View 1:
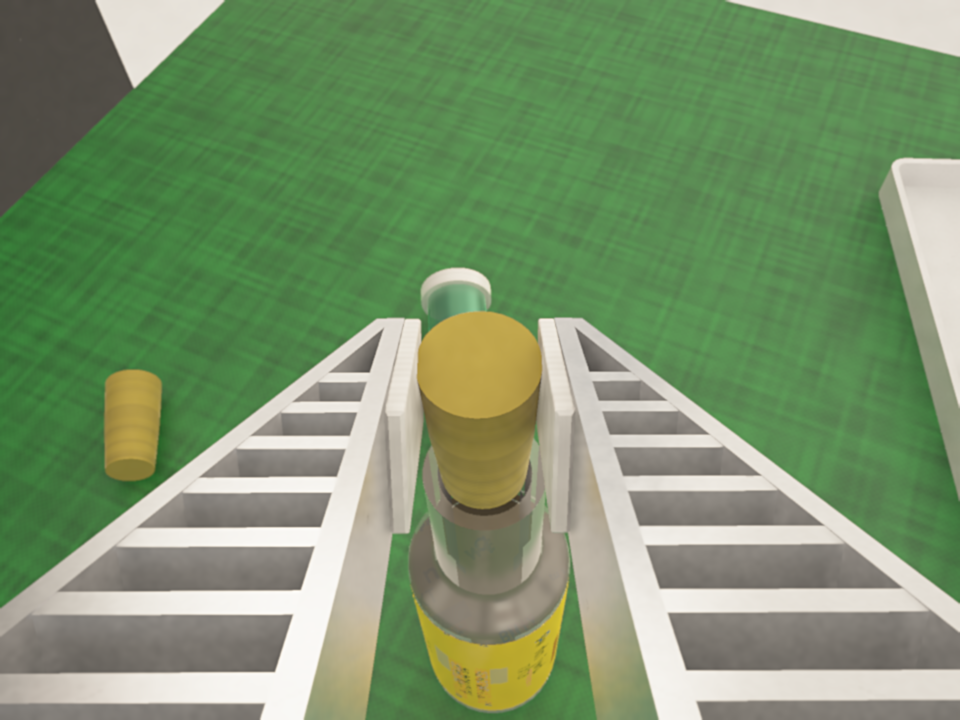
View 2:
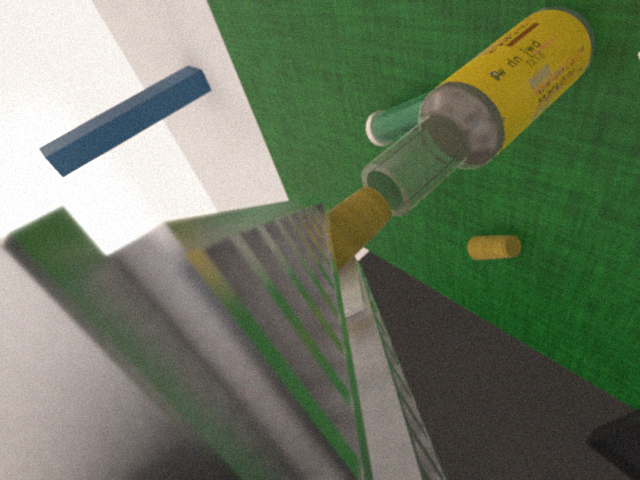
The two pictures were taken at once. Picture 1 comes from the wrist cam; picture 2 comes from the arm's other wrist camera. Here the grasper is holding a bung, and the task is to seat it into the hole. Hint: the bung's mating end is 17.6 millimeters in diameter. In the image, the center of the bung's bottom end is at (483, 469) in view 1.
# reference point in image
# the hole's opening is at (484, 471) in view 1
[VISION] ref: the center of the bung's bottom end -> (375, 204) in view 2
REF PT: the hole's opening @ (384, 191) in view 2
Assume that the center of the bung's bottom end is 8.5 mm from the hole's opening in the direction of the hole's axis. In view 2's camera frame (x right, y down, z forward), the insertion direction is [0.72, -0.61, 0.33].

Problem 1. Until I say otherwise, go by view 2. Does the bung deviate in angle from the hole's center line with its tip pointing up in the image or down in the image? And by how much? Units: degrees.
0 degrees
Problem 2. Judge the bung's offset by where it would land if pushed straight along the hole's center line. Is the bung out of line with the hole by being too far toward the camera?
Yes
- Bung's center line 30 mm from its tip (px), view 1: (479, 379)
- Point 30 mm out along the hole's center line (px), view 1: (481, 388)
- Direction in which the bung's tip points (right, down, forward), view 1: [0.02, 0.56, 0.83]
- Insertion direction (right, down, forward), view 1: [0.02, 0.56, 0.83]
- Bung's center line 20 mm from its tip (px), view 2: (336, 237)
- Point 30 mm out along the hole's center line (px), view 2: (327, 239)
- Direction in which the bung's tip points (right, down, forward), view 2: [0.72, -0.61, 0.33]
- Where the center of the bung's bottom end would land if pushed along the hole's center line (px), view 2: (390, 190)
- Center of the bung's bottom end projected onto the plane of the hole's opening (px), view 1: (484, 489)
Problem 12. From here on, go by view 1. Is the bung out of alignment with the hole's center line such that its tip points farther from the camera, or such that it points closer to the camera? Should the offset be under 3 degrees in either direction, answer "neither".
neither
